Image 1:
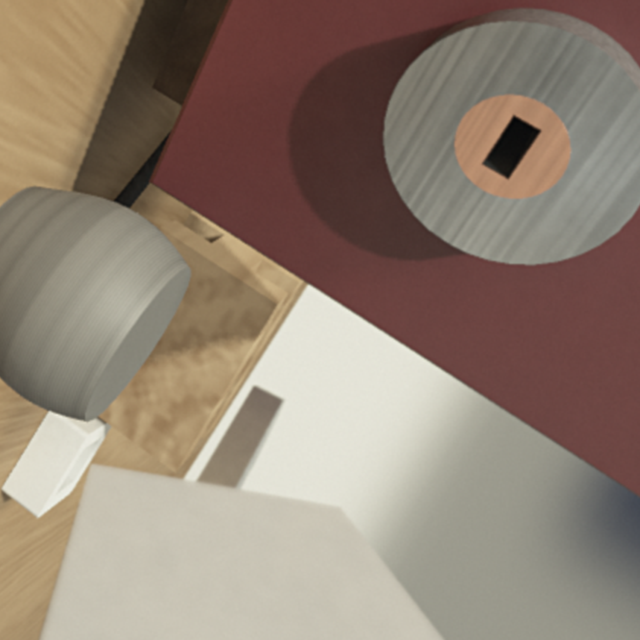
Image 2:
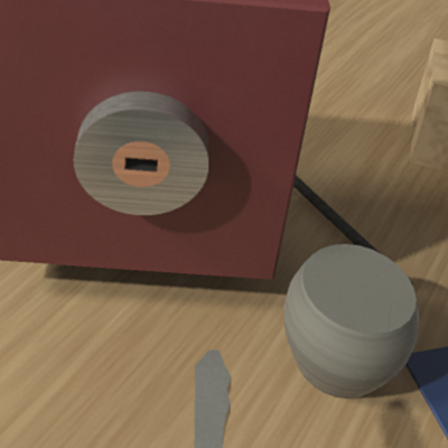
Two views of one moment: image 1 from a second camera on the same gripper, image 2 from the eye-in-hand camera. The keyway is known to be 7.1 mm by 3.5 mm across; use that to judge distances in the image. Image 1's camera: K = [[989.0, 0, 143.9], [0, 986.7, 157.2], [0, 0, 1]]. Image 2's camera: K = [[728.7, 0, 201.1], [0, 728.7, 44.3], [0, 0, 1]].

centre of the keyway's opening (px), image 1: (511, 147)
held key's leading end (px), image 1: (268, 400)
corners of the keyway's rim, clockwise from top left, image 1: (513, 114), (542, 130), (508, 179), (481, 164)
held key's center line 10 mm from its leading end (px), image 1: (228, 469)
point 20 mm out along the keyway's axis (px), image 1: (475, 215)
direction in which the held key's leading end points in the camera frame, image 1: [0.42, -0.36, 0.83]
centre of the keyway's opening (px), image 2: (141, 164)
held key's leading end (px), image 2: (214, 355)
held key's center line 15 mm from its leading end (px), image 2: (215, 436)
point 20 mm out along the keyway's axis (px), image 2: (133, 231)
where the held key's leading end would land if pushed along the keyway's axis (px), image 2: (211, 194)
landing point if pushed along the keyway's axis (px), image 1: (392, 221)
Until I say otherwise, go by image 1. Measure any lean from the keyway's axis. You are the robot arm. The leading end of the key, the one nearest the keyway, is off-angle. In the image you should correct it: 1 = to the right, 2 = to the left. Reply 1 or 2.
1
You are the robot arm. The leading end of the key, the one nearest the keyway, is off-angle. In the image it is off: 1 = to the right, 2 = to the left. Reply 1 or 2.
2
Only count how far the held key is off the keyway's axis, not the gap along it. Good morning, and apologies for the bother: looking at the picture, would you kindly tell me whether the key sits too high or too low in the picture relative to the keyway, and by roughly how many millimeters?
Too low, by 12 mm
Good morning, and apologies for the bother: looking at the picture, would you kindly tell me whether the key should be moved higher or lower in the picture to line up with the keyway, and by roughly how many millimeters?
Higher, by 12 mm
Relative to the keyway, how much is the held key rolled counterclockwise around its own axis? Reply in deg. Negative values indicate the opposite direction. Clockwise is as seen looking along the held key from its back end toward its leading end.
7
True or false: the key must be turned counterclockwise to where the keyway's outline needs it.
False
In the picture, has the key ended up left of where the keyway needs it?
Yes
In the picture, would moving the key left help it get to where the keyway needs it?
No
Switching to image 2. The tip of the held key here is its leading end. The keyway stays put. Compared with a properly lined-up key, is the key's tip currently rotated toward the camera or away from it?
The tip is rotated 3° away from the camera.
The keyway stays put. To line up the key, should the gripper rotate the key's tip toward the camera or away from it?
Rotate the tip 3° toward the camera.
